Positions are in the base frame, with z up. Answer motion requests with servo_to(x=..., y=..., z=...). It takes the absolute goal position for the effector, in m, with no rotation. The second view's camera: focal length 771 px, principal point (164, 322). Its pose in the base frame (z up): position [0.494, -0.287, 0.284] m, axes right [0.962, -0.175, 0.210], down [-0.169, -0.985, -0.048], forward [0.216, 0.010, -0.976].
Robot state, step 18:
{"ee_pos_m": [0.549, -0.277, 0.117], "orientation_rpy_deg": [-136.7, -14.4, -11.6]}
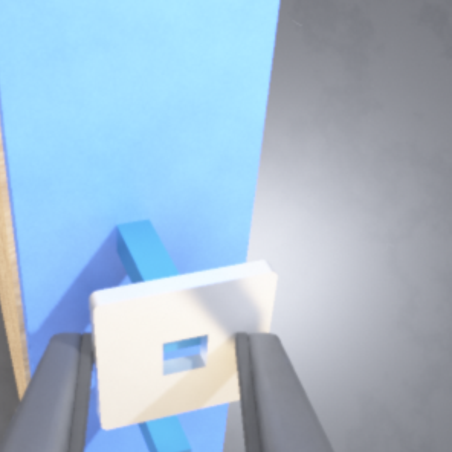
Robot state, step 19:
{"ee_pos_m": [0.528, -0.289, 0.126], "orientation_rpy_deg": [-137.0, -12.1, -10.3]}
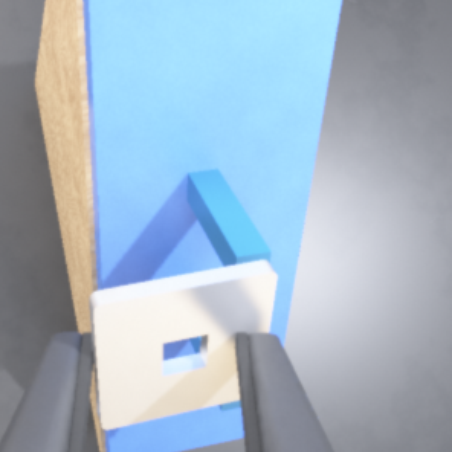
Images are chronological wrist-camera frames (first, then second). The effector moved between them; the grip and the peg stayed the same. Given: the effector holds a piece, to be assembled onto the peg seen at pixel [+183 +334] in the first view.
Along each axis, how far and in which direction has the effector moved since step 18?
[-0.021, -0.012, 0.009]

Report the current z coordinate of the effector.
0.126 m

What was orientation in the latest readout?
[-137.0, -12.1, -10.3]
